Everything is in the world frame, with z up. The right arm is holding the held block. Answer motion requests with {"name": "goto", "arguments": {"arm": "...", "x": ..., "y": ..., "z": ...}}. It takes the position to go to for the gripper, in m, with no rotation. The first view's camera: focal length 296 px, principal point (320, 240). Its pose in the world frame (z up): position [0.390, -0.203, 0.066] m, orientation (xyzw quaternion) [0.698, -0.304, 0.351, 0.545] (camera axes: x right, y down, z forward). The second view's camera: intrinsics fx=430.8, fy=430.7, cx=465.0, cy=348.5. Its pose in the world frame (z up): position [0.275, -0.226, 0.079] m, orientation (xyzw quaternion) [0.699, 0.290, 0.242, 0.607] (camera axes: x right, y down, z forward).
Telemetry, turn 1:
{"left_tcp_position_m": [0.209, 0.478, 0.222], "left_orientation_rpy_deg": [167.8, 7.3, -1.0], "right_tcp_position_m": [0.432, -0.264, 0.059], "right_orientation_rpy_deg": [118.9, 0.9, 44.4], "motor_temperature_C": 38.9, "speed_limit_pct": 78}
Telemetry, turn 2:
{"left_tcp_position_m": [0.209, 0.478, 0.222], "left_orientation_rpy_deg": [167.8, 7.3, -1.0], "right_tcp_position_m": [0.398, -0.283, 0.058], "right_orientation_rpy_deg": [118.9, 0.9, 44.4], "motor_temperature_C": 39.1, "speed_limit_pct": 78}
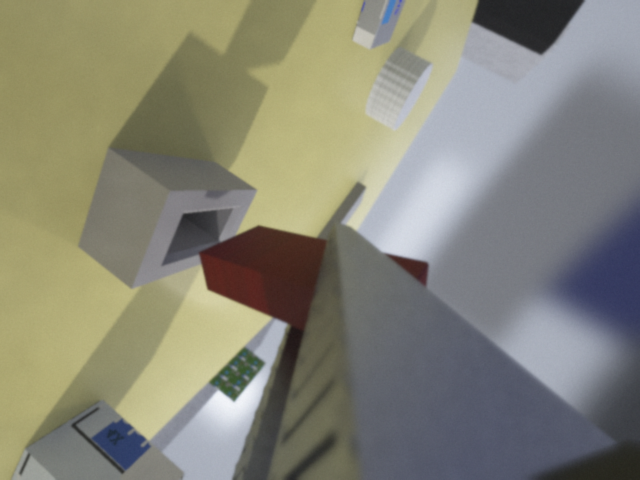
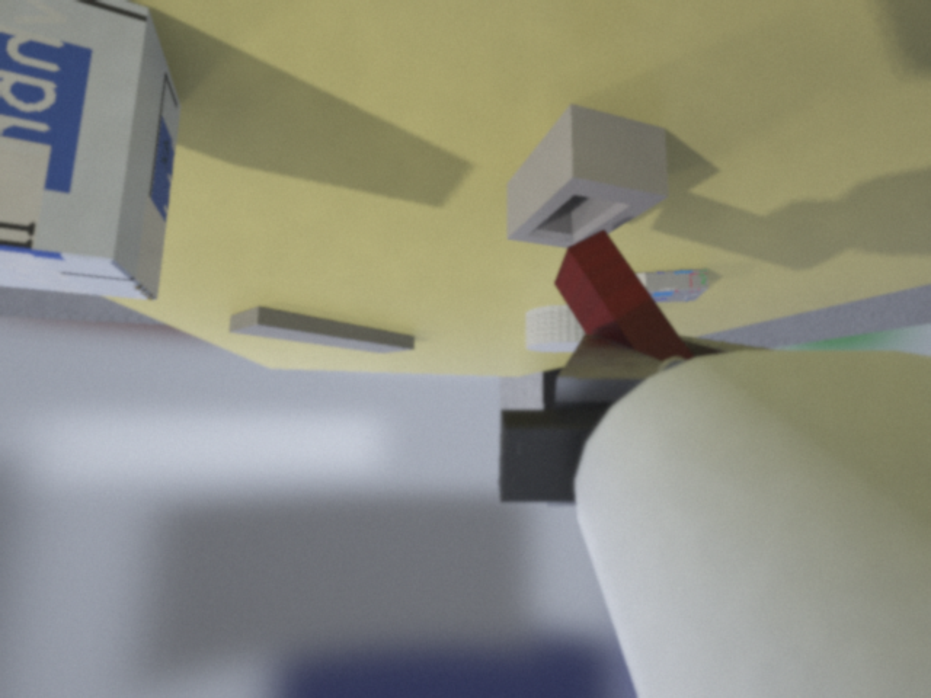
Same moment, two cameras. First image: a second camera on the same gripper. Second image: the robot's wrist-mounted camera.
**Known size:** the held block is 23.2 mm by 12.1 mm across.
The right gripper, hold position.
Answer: {"name": "goto", "arguments": {"arm": "right", "x": 0.398, "y": -0.283, "z": 0.058}}
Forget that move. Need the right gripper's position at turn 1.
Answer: [0.432, -0.264, 0.059]
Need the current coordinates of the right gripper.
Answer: [0.398, -0.283, 0.058]
